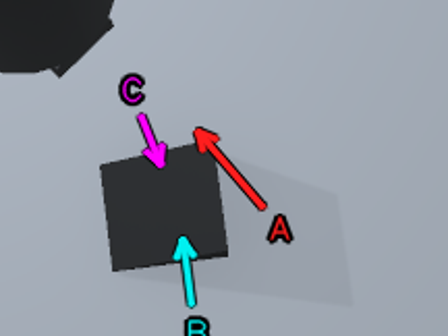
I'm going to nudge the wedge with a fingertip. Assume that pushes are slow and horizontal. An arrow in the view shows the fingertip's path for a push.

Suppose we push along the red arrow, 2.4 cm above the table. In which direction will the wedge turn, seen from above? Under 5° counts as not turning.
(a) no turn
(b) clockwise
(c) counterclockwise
c
